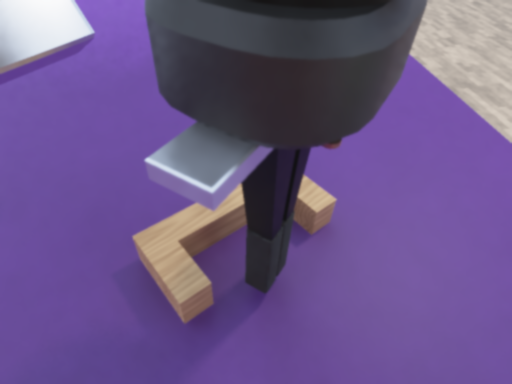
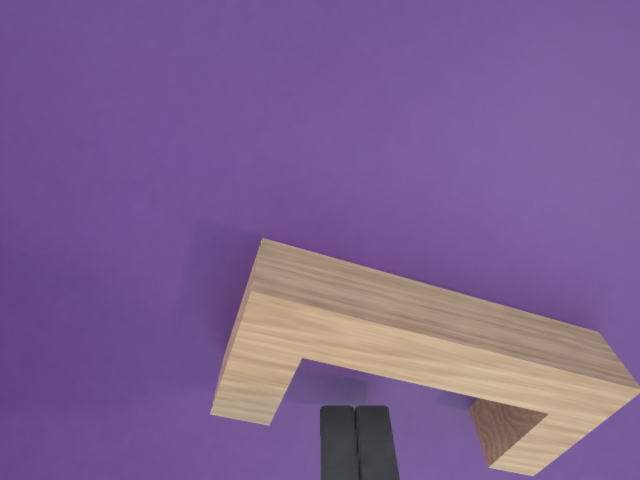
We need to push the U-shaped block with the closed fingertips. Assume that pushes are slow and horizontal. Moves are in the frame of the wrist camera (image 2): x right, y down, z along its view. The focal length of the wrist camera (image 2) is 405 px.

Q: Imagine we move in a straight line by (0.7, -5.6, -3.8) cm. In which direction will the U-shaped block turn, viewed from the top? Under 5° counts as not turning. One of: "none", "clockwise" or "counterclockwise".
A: clockwise

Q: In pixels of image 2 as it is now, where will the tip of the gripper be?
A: (405, 218)

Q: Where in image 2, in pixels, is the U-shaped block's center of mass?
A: (424, 356)

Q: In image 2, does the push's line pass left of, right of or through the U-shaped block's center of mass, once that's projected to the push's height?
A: Left of it
